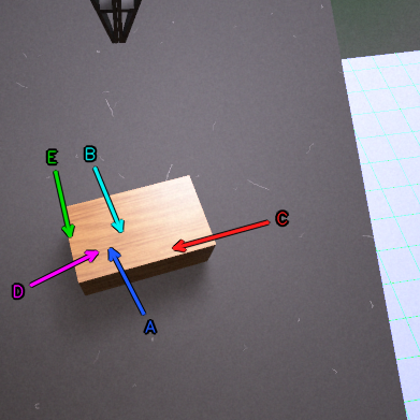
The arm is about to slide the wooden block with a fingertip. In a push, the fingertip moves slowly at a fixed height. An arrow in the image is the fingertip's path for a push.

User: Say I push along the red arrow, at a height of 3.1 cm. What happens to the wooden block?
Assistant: It slides, and turns clockwise by about 15° (seen from above).

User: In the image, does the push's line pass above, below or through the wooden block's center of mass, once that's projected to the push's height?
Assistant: Below it

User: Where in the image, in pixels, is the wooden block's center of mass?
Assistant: (137, 235)

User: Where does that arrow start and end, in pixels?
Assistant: From (267, 222) to (174, 248)
